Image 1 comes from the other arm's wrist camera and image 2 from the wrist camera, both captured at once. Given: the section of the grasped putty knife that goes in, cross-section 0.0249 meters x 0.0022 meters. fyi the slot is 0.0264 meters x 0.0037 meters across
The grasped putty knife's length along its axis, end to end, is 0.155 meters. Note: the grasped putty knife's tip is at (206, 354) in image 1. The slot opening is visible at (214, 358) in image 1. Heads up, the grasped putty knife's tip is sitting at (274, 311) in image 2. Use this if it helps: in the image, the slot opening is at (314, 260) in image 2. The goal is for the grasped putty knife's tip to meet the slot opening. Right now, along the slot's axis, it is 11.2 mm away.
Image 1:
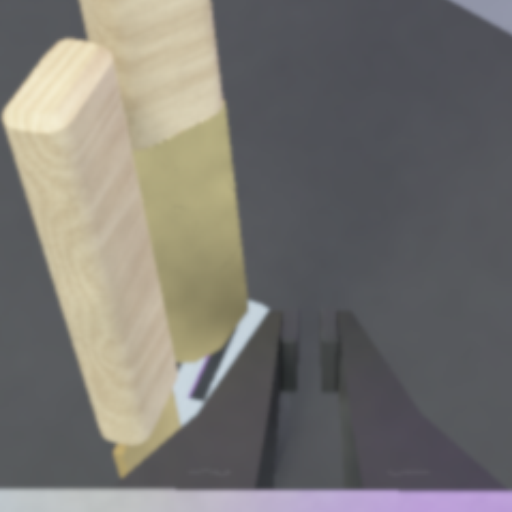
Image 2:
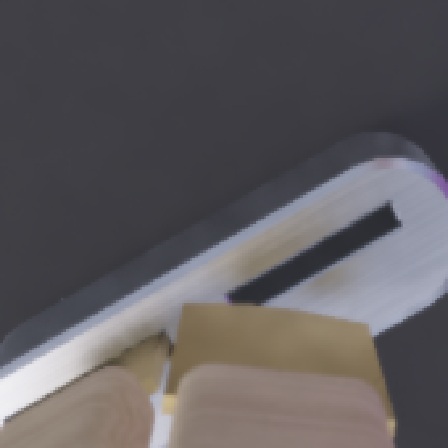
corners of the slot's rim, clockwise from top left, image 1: (225, 318), (239, 321), (203, 400), (189, 397)
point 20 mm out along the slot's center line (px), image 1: (206, 305)
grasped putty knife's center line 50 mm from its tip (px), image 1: (180, 201)
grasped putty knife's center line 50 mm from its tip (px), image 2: (277, 381)
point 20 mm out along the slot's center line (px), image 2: (317, 282)
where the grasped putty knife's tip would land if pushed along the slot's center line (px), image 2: (274, 298)
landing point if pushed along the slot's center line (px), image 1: (211, 382)

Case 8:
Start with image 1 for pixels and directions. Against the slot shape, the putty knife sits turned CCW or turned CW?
CW

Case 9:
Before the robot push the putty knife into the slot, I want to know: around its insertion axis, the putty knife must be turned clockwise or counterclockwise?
Counterclockwise

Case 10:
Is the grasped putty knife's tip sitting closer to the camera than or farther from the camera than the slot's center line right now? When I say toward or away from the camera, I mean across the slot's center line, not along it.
closer

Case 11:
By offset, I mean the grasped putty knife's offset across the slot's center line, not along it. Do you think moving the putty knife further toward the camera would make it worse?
Yes

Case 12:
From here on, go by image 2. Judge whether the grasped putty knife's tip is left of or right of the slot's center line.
left
